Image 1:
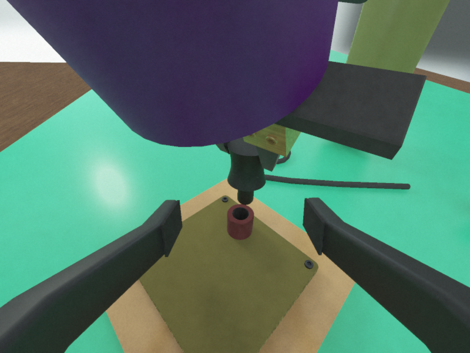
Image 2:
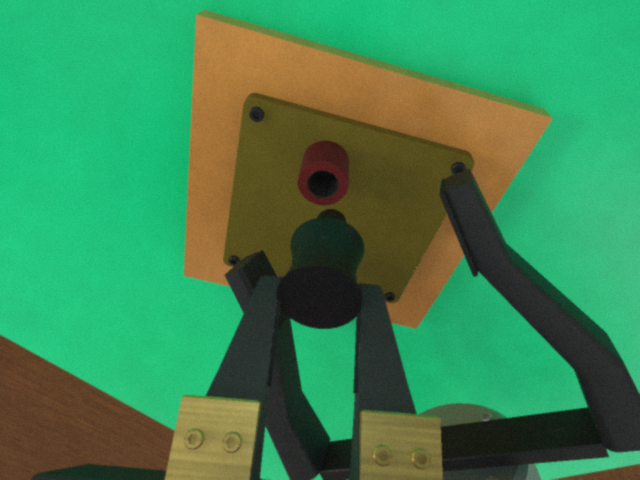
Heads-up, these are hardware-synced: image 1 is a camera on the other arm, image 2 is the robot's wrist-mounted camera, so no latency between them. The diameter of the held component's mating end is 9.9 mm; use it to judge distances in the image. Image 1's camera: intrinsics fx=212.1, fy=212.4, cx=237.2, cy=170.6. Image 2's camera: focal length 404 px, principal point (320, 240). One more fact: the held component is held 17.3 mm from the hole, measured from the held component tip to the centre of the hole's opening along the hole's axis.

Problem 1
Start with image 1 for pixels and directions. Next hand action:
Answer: Swing the held component's rear end 3° closer to the camera, pivoting on its tip. Move the held component 2.3 mm left and 4.5 mm farther from the camera. Then guide it straight in.
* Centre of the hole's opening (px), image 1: (240, 213)
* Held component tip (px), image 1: (245, 200)
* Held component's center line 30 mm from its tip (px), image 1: (247, 157)
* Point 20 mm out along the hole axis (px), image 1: (242, 191)
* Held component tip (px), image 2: (331, 219)
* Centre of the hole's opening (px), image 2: (322, 184)
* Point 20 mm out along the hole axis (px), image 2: (318, 216)
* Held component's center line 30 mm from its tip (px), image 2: (322, 280)
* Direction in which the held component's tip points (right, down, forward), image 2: [0.11, -0.58, 0.80]
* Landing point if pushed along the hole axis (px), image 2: (334, 192)
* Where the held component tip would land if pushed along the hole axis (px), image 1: (243, 218)
